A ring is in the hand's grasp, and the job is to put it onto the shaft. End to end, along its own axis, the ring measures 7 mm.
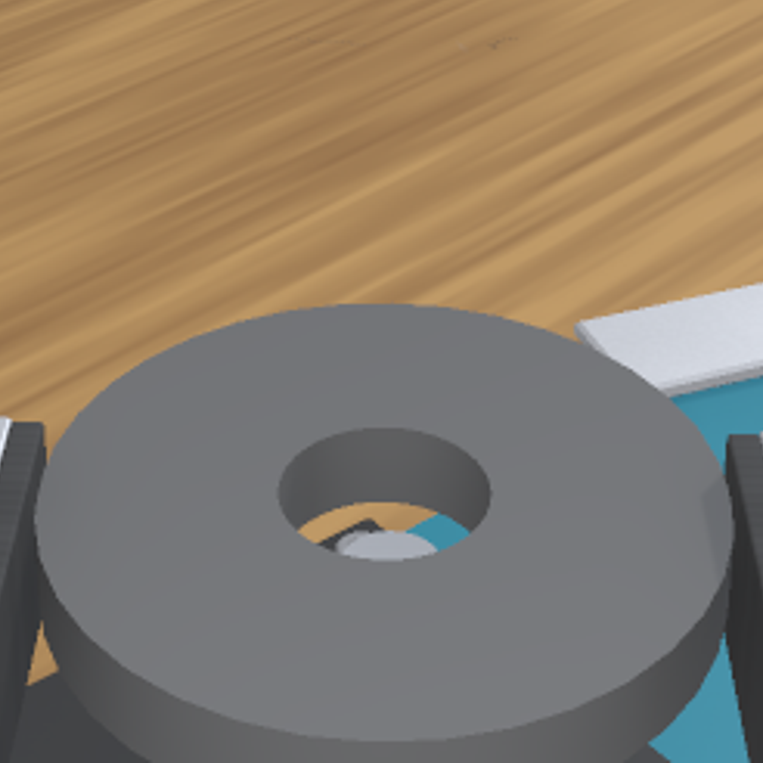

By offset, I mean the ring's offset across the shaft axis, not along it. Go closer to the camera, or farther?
Farther.
